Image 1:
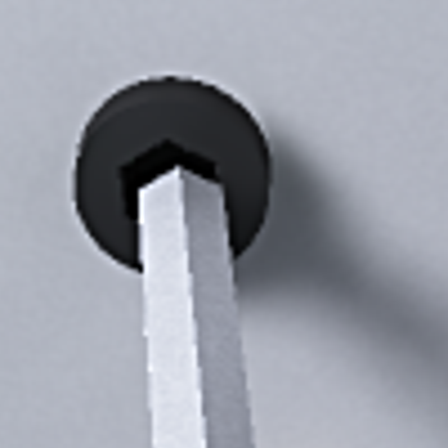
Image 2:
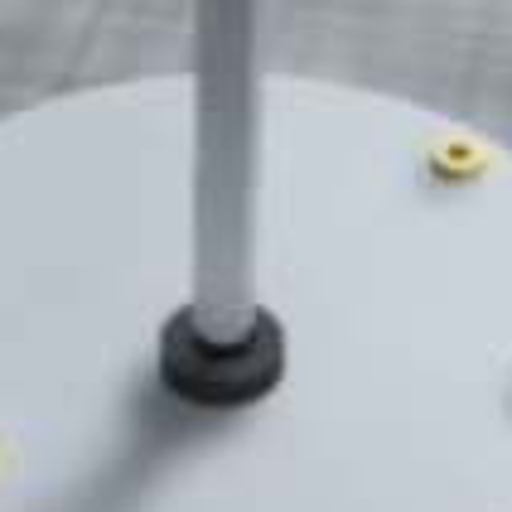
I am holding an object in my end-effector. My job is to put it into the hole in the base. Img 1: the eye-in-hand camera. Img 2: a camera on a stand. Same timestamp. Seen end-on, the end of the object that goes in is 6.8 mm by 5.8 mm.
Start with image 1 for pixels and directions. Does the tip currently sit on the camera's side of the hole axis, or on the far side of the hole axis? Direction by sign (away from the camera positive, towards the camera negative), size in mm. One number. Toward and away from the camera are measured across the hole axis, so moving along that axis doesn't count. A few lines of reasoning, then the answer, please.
Image 1: tip at [180, 208], hole at [171, 191]
Image 2: tip at [223, 324], hole at [222, 338]
Let g be the gap along the axis, d the offset away from image 1's camera, and s the offset to the right in image 1
s ≈ 0.8 mm
In image 1 it looks 1.1 mm out along the axis: 0.44 g + 0.9 d = 1.1
In image 2 it looks 1.5 mm out along the axis: 0.74 g + 0.03 d - 0.67 s = 1.5
Solving: g = 2.8 mm, d = -0.1 mm
=> -0.1

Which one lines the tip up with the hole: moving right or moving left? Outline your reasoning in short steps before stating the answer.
Tip at [180, 208], hole at [171, 191]
Gap along the axis ≈ 2.8 mm
Pushed straight in, it lands at [183, 191]
Its miss has a component of 11.7 px right
Scale that way ≈ 14.04 px/mm
Offset = 11.7 / 14.04 = 0.8 mm
=> Left

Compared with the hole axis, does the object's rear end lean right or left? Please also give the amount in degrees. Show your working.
Tip at [180, 208]
30 mm back along its center line: [200, 423]
If it were straight, that would be at [152, 428]
The difference has a component of 47.1 px right
At about 16.57 px/mm, that's 47.1 / 16.57 = 2.8 mm
Its rear end leans asin(2.8 / 30) = 5° that way, so its tip points left
=> Right, 5°
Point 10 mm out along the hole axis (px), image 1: [162, 255]
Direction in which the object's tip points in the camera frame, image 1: [-0.10, -0.56, 0.83]
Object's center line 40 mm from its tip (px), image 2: [230, 44]
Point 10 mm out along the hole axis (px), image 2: [221, 270]
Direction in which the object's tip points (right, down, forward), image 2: [-0.03, 0.71, 0.71]
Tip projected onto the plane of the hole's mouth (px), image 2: [223, 343]
